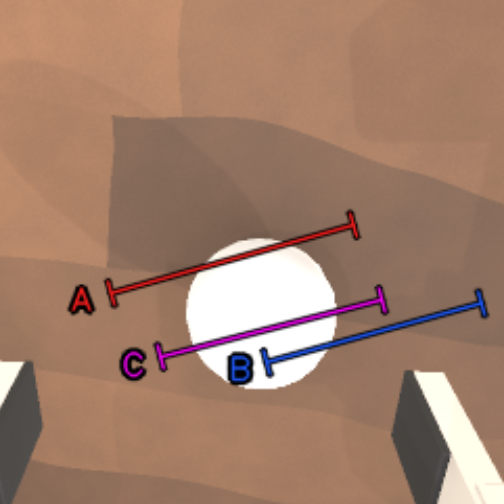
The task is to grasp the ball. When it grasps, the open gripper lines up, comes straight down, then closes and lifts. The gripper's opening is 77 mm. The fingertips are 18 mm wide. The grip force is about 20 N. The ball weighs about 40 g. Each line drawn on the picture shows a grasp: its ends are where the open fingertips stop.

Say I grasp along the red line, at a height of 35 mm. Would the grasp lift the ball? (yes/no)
no
